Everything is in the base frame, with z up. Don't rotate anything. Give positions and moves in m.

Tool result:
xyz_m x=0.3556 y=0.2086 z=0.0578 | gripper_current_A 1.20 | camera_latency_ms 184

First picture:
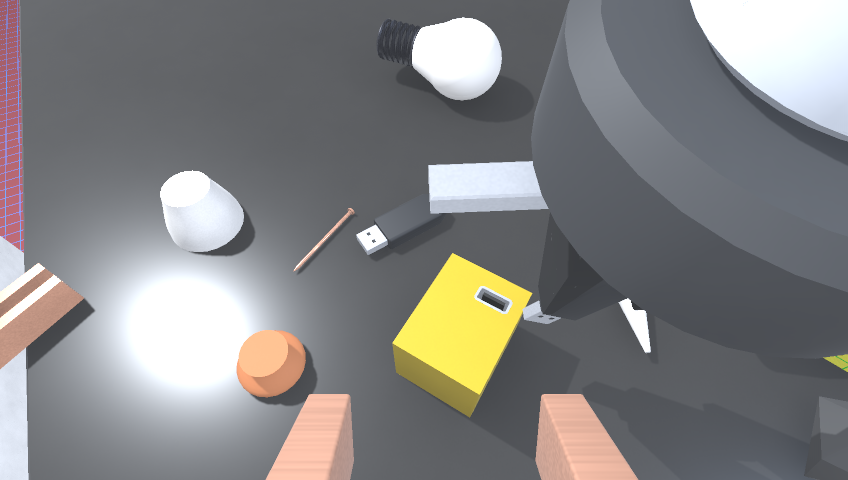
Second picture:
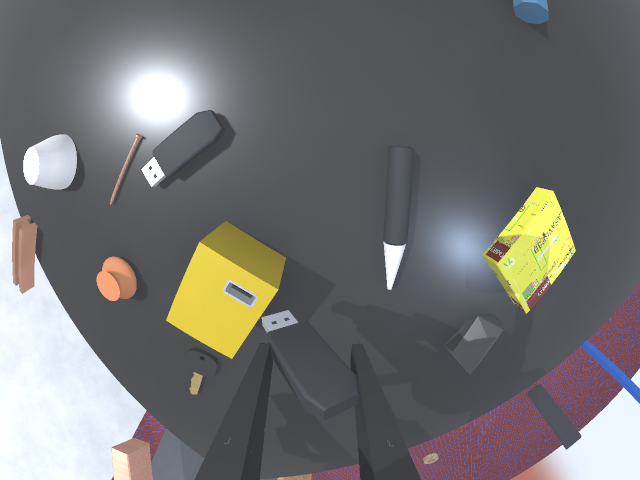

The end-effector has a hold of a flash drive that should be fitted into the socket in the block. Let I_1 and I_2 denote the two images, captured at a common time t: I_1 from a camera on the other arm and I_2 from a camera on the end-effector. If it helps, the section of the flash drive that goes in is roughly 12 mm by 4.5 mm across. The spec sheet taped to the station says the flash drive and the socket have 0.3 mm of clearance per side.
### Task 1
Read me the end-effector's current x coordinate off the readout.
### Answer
0.3556
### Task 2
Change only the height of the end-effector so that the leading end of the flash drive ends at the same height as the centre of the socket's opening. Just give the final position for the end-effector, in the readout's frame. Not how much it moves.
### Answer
x=0.3556 y=0.2086 z=0.0548
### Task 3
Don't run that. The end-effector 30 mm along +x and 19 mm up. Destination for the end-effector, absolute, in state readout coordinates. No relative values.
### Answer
x=0.3856 y=0.2086 z=0.0768
